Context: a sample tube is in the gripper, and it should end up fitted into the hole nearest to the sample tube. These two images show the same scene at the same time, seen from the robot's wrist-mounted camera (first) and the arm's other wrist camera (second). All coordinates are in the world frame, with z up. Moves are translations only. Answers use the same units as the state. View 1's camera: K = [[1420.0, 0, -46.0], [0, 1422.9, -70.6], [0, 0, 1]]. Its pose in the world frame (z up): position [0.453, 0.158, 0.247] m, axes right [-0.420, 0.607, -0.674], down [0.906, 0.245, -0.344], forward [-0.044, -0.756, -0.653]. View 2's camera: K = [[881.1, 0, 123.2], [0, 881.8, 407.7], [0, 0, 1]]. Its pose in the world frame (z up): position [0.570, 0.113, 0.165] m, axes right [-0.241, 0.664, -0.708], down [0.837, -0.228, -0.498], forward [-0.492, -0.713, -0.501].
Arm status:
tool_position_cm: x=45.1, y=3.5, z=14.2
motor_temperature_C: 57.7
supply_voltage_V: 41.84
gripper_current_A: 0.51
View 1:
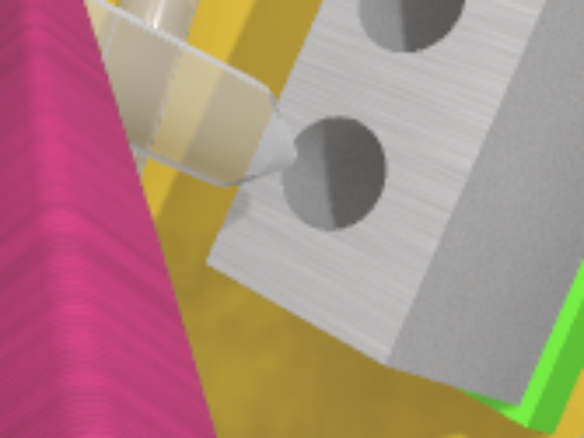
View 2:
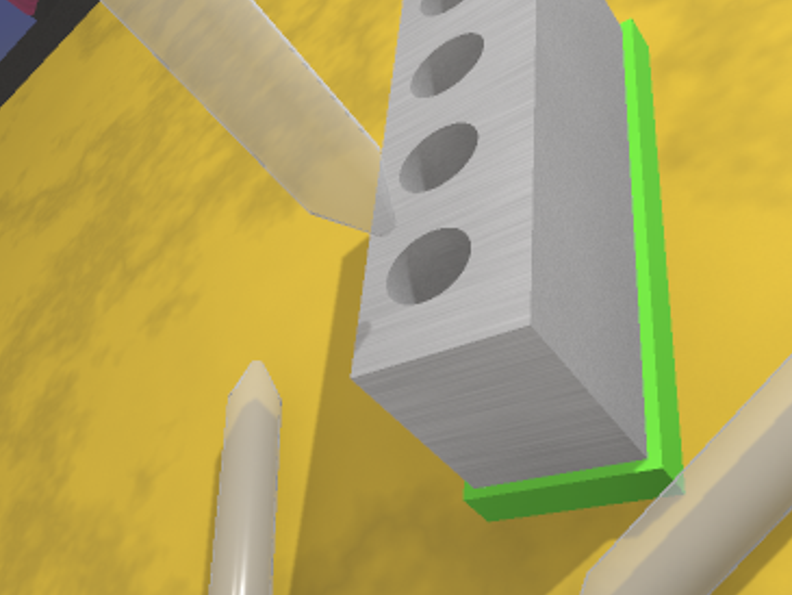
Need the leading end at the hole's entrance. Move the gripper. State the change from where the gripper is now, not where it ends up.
x=-0.1, y=0.0, z=-1.3
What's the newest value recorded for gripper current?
0.51 A
